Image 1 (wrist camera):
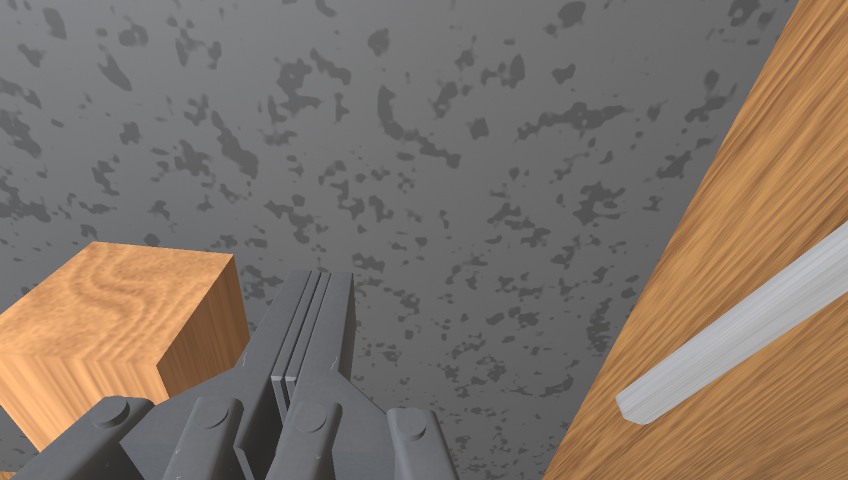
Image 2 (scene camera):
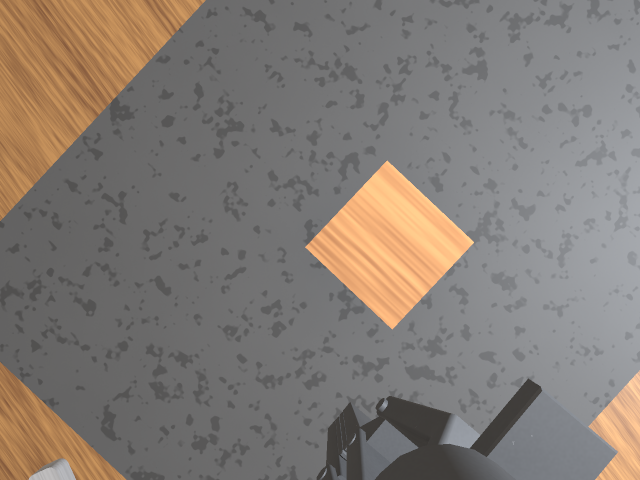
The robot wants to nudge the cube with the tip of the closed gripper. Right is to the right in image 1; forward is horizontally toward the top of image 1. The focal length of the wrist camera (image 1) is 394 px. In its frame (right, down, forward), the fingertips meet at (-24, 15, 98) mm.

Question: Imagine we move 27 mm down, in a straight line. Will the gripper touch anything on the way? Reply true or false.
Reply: false

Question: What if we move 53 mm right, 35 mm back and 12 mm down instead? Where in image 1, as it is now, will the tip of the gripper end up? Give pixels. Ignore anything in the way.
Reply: (514, 356)

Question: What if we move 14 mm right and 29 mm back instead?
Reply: (388, 374)

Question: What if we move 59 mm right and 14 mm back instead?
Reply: (554, 340)
